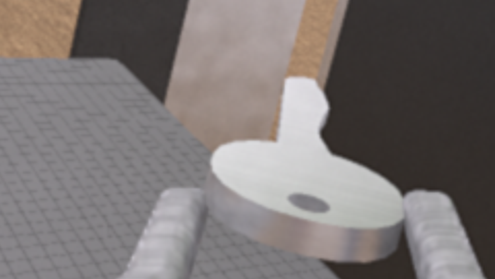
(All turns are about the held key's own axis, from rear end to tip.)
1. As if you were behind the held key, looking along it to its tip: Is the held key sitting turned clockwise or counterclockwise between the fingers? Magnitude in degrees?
Clockwise, 13°
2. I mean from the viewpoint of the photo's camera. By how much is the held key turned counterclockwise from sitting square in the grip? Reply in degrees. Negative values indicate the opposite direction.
-13
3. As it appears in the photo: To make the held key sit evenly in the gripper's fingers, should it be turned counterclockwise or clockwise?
Counterclockwise
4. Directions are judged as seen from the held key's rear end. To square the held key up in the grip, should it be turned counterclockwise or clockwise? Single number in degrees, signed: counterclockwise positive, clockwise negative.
13
